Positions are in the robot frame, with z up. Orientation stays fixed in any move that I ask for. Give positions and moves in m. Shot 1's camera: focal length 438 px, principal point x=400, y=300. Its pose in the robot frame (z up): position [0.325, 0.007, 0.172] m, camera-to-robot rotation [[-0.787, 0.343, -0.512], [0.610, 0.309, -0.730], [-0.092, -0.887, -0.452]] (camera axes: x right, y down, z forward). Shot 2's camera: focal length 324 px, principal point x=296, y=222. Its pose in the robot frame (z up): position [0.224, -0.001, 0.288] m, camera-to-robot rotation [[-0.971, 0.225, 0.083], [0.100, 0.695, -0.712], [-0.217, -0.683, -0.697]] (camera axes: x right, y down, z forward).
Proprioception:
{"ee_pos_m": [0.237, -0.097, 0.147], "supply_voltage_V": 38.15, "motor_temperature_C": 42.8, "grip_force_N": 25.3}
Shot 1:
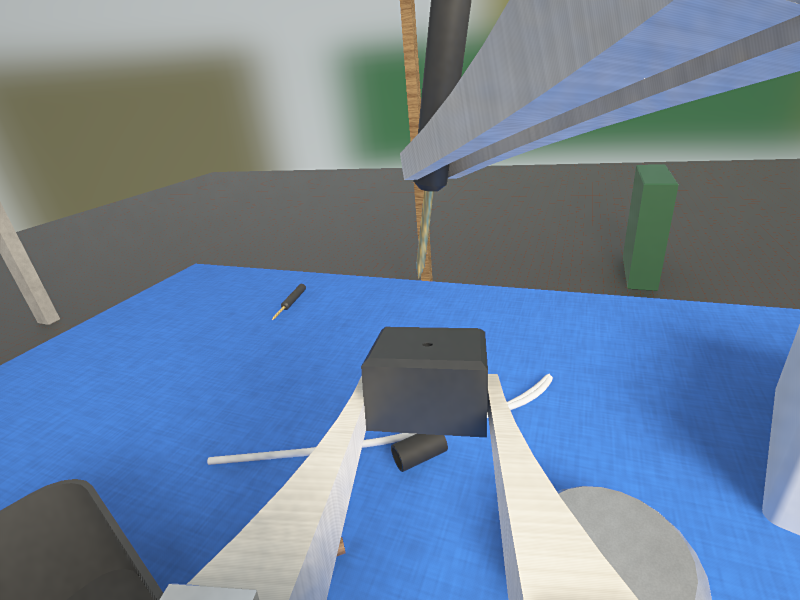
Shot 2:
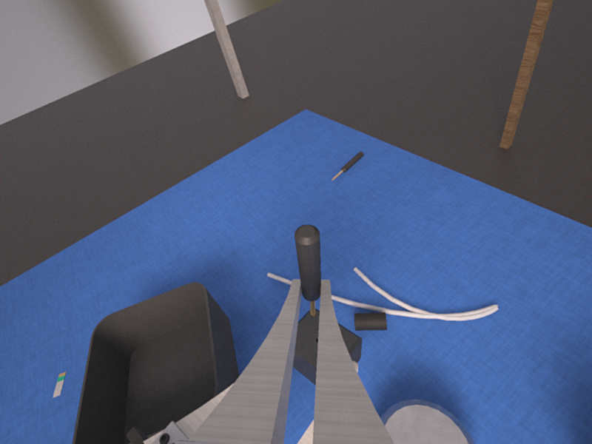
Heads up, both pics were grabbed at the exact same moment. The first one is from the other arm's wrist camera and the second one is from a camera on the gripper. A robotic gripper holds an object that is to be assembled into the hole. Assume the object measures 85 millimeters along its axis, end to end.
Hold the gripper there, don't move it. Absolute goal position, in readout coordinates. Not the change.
[0.237, -0.097, 0.147]
